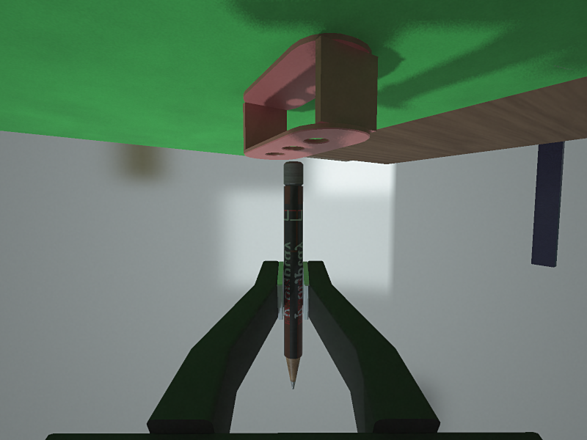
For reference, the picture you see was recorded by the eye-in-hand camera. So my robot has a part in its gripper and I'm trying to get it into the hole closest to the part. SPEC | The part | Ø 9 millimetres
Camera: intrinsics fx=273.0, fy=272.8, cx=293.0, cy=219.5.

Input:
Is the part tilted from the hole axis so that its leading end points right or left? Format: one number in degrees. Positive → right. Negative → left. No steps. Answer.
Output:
0

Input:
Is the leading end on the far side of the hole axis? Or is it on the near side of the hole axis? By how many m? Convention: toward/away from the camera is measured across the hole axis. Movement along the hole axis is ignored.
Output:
Hard to tell from this view: somewhere between 0.0030 m to the near side and 0.0080 m to the far side. A closer look or another angle would help.
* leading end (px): (293, 162)
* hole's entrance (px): (293, 148)
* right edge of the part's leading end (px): (301, 162)
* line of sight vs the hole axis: 79 deg
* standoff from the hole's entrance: 0.0062 m
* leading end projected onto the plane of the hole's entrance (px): (293, 148)
